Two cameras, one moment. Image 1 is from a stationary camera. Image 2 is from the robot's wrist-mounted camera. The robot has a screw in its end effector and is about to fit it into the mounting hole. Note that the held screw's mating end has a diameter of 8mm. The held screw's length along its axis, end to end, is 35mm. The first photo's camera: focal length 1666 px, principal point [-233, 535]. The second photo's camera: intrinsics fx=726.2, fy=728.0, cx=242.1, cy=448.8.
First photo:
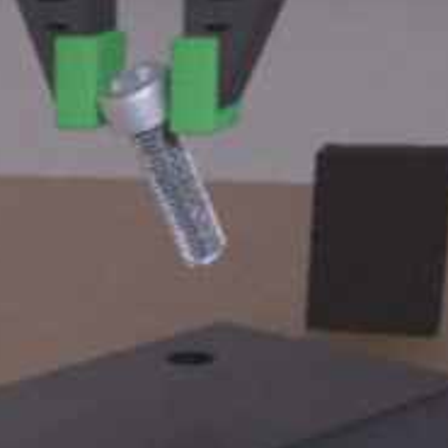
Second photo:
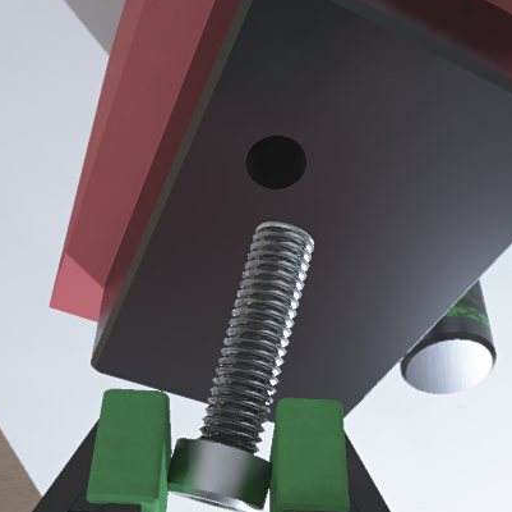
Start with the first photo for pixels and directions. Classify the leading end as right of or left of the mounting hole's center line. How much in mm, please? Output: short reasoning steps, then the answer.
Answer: Leading end at [203, 252], mounting hole at [190, 358]
Gap along the axis ≈ 18.5 mm
Pushed straight in, it lands at [199, 355]
Its miss has a component of 9.6 px right
Scale that way ≈ 5.85 px/mm
Offset = 9.6 / 5.85 = 1.6 mm
Answer: 1.6 mm right
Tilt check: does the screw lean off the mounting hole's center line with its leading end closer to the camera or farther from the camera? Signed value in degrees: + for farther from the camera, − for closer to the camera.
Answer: 20
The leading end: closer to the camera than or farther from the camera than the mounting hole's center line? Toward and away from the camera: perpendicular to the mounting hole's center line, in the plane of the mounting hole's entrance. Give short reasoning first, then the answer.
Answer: The first photo: leading end at [203, 252], mounting hole at [190, 358]
The second photo: leading end at [285, 236], mounting hole at [276, 163]
Let g be the gap along the axis, d the offset away from the first photo's camera, and s the offset to the right in the first photo
s ≈ 1.6 mm
In the first photo it looks 18.3 mm out along the axis: 0.96 g + 0.29 d = 18.3
In the second photo it looks 8.7 mm out along the axis: 0.56 g - 0.8 d - 0.21 s = 8.7
Solving: g = 18.6 mm, d = 1.7 mm
Answer: Farther
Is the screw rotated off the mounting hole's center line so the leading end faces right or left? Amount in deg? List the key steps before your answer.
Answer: Leading end at [203, 252]
30 mm back along its center line: [142, 106]
If it were straight, that would be at [210, 73]
The difference has a component of 66.1 px left
At about 6.27 px/mm, that's 66.1 / 6.27 = 10.5 mm
Its rear end leans asin(10.5 / 30) = 20° that way, so its leading end points right
Answer: 20° right
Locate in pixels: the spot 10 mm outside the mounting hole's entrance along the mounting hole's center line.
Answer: [192, 303]
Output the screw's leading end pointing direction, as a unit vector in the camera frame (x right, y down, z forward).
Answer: [0.47, 0.70, 0.54]
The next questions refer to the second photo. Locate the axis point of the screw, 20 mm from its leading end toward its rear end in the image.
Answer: [244, 383]
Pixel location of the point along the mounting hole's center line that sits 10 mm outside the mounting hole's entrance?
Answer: [276, 207]
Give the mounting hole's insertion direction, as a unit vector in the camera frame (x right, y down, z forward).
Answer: [0.02, -0.83, 0.56]
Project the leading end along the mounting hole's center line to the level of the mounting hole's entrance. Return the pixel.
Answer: [284, 149]
